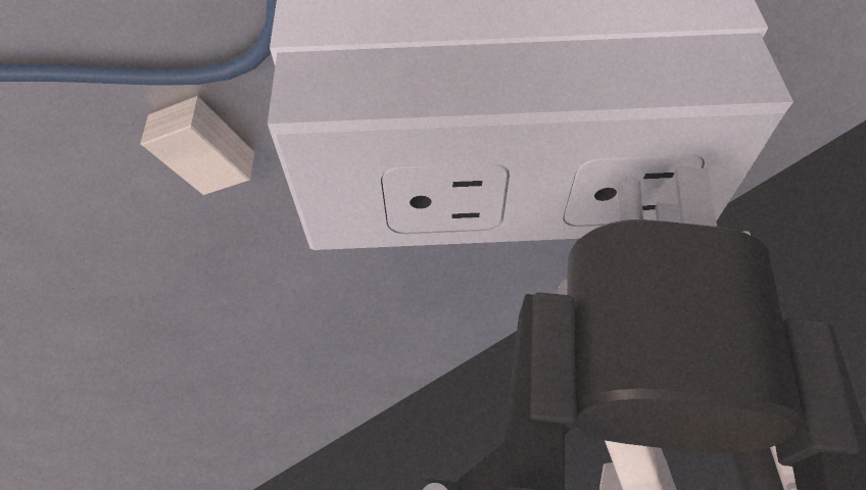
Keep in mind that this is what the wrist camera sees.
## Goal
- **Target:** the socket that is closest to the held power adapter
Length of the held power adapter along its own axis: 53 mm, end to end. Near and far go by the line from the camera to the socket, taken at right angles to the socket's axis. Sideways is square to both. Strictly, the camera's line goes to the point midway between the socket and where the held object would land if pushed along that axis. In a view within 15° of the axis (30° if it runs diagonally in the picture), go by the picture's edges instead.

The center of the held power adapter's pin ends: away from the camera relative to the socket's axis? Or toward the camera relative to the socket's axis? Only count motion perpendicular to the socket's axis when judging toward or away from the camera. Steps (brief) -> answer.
Tip at (656, 185), socket at (629, 193)
Gap along the axis ≈ 7.5 mm
Pushed straight in, it lands at (648, 158)
Its miss has a component of 28.4 px toward the camera
Scale that way ≈ 2.52 px/mm
Offset = 28.4 / 2.52 = 11.3 mm
Final answer: Toward
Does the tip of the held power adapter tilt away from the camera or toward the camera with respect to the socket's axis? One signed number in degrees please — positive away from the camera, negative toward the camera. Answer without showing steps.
4
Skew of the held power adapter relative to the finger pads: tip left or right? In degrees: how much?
Right, 1 deg
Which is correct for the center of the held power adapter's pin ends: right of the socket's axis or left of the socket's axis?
Right
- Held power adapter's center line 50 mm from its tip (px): (678, 411)
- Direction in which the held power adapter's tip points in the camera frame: [0.11, -0.83, 0.54]
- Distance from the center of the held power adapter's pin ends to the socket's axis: 12.7 mm
